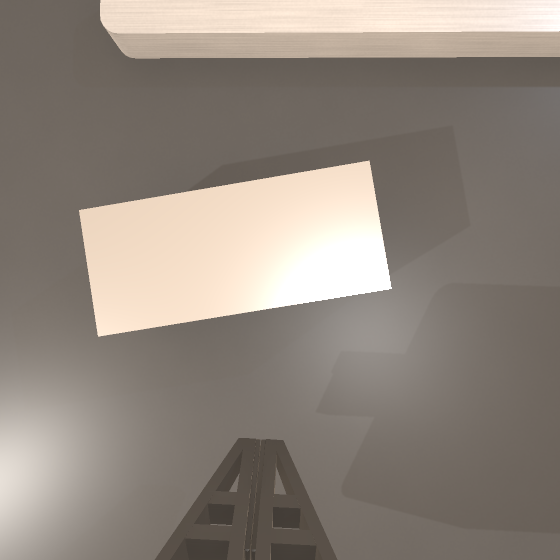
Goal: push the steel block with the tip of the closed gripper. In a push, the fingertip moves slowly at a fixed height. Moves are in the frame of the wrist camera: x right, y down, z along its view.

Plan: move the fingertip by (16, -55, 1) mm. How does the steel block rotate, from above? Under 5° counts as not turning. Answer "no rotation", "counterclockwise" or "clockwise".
counterclockwise
